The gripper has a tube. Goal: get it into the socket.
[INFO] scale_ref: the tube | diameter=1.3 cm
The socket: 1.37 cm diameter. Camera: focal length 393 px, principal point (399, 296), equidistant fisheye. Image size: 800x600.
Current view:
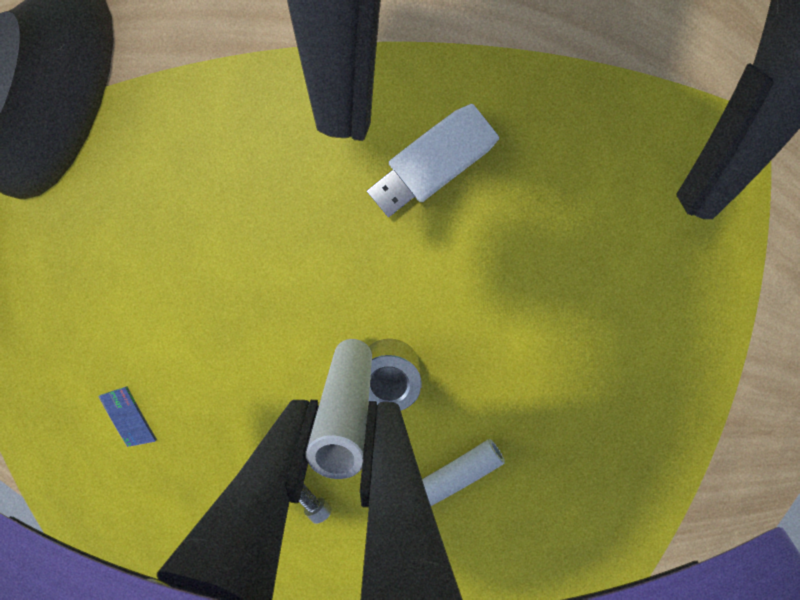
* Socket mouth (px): (388, 385)
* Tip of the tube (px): (353, 356)
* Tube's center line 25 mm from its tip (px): (346, 393)
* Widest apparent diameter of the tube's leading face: 38 px
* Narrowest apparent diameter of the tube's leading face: 34 px
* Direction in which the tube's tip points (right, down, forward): [-0.03, -0.29, 0.96]
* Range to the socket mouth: 14.2 cm
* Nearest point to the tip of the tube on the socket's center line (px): (388, 388)
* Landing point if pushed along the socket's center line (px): (353, 353)
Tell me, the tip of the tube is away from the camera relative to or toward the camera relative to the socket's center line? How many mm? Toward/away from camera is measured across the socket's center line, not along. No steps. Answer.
10.1 mm toward
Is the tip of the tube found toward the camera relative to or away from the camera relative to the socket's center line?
Toward
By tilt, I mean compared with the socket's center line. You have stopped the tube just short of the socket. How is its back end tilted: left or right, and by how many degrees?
Right, 2°
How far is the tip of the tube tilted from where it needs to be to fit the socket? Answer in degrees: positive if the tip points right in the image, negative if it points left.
-2°
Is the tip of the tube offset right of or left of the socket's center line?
Left
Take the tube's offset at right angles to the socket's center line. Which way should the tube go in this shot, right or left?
It should go right.
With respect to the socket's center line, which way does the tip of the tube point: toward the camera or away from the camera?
Toward
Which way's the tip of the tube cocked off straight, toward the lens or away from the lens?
Toward
